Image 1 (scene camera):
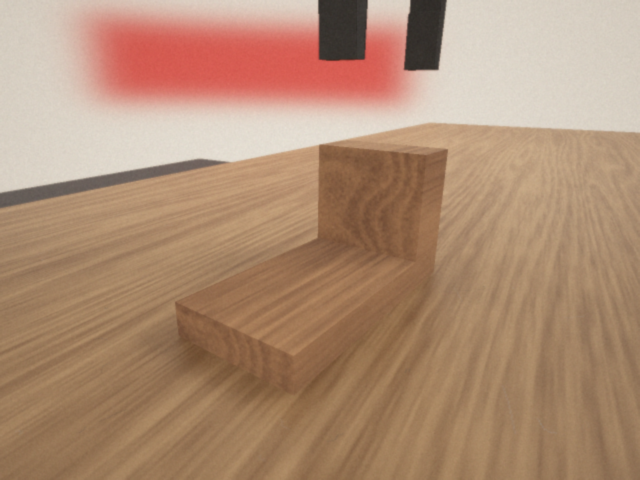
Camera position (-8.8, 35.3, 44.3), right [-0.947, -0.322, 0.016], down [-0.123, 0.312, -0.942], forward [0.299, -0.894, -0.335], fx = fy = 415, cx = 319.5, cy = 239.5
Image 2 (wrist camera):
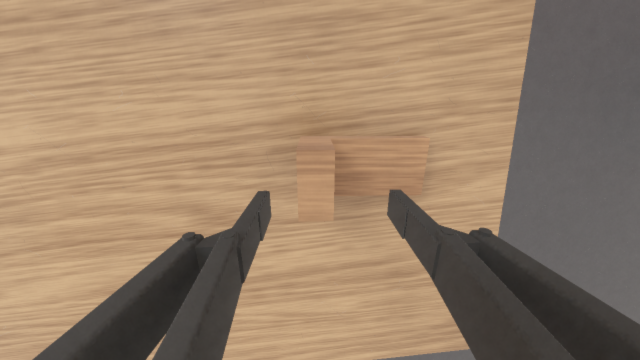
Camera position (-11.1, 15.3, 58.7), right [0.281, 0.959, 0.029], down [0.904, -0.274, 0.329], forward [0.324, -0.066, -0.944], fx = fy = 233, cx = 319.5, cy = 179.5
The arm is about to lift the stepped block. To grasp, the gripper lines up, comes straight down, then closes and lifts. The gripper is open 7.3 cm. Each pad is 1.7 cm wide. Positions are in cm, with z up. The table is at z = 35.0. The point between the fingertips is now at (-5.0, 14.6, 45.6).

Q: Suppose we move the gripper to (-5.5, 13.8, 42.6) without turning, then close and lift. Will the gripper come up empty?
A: Yes.
